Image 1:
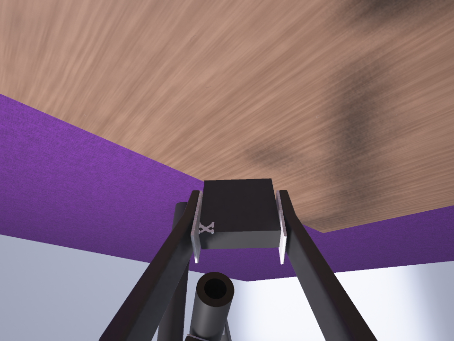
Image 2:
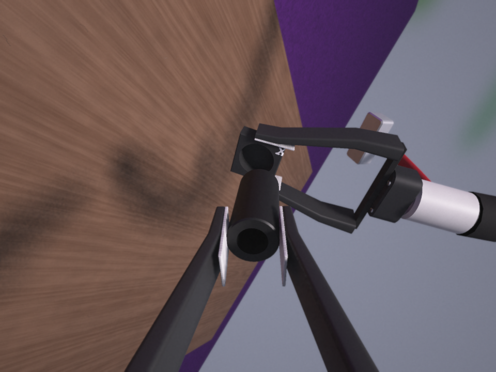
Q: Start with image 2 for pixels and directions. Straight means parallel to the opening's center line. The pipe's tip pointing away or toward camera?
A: away
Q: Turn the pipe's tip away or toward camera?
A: toward
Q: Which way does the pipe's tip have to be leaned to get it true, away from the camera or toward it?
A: Toward
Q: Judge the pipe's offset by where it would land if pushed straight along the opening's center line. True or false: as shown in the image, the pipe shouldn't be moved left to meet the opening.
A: False
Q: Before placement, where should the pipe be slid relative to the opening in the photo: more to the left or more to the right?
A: It should be slid more to the left.
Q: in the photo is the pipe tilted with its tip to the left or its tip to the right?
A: left
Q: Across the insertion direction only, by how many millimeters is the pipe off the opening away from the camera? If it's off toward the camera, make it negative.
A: -18.6 mm
